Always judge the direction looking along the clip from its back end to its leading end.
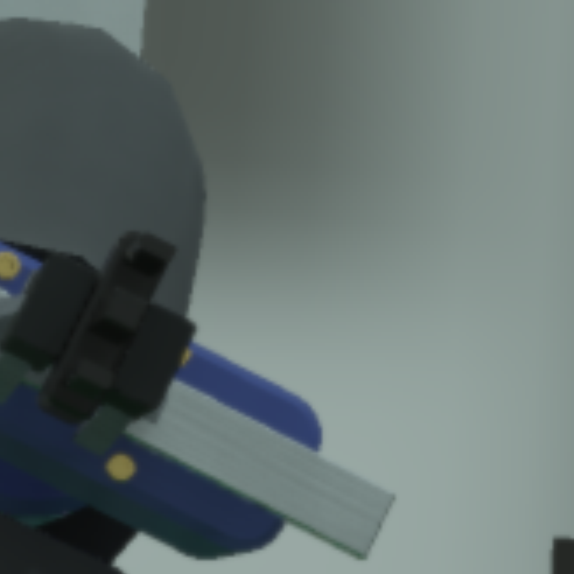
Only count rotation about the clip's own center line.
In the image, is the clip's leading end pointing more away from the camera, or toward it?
Toward
